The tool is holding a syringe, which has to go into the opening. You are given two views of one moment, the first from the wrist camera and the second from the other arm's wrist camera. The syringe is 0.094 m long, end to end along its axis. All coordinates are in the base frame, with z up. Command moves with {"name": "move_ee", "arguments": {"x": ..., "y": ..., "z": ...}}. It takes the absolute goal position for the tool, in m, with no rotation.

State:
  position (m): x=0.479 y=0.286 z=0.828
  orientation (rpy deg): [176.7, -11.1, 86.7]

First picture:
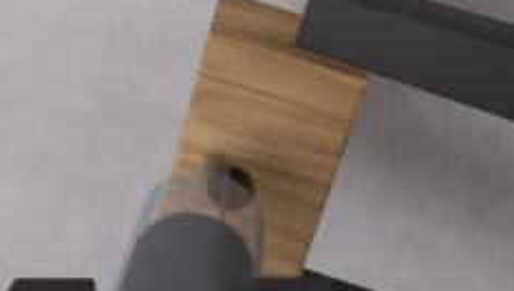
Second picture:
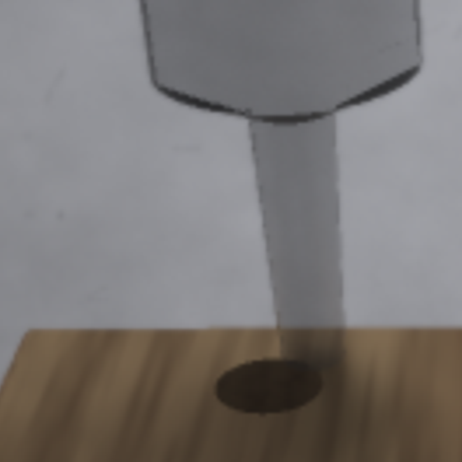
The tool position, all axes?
x=0.479 y=0.286 z=0.828
